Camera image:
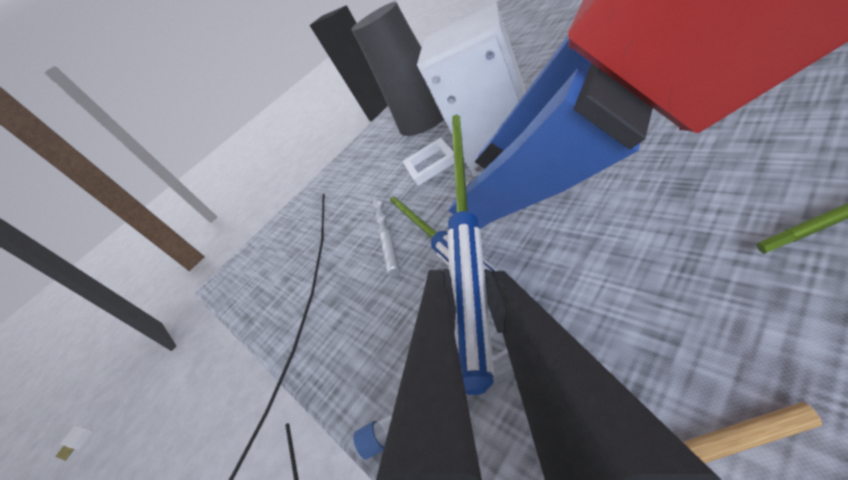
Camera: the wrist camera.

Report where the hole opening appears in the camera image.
(451, 99)
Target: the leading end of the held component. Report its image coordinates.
(456, 117)
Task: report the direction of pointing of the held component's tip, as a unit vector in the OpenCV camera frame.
[0.00, -0.81, 0.59]
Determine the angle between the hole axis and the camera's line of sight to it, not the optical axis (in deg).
25
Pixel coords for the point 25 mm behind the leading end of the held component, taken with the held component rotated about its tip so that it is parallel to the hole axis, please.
(454, 142)
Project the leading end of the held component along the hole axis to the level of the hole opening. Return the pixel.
(457, 101)
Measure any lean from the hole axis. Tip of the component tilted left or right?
Left
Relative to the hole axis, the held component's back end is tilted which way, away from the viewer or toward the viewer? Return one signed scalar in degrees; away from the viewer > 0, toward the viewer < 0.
9
